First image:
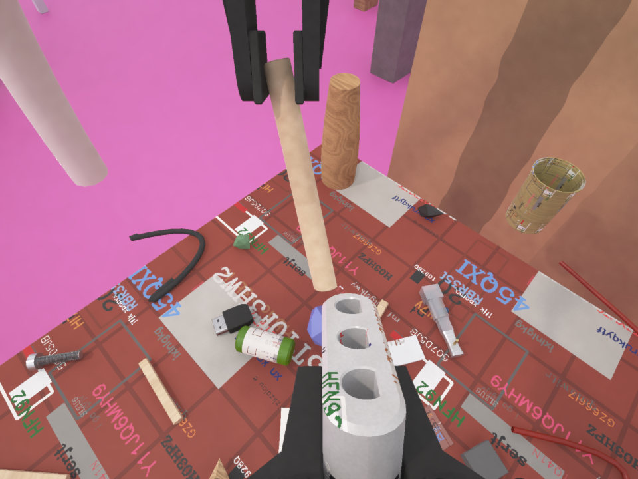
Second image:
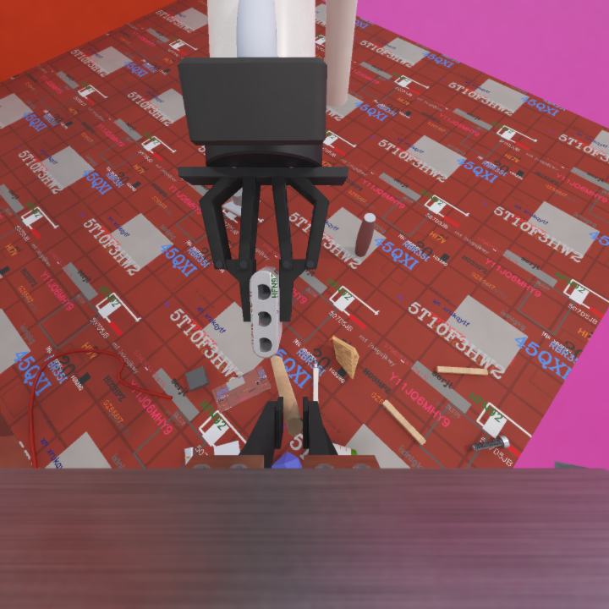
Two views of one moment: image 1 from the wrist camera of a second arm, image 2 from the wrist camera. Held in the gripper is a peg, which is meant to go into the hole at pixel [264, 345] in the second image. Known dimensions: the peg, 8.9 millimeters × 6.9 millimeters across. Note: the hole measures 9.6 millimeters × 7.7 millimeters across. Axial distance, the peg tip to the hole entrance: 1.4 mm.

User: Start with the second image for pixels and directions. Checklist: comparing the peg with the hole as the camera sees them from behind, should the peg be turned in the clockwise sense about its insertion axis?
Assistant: Yes

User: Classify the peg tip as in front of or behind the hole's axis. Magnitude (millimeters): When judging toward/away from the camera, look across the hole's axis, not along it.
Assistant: 8.1 mm behind

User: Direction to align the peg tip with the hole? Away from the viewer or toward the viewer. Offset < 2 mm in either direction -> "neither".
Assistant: toward

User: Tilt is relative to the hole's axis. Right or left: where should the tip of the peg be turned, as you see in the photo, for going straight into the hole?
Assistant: right

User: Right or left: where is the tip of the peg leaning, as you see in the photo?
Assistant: left
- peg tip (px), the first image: (327, 285)
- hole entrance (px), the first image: (351, 305)
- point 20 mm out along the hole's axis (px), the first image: (352, 242)
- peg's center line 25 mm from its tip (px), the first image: (311, 213)
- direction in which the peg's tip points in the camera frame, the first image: [0.20, 0.93, 0.30]
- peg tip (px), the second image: (275, 362)
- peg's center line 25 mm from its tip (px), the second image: (280, 380)
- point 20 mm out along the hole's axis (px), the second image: (259, 357)
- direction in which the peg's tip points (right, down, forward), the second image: [-0.20, -0.21, 0.96]
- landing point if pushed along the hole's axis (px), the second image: (275, 361)
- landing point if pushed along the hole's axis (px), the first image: (327, 289)
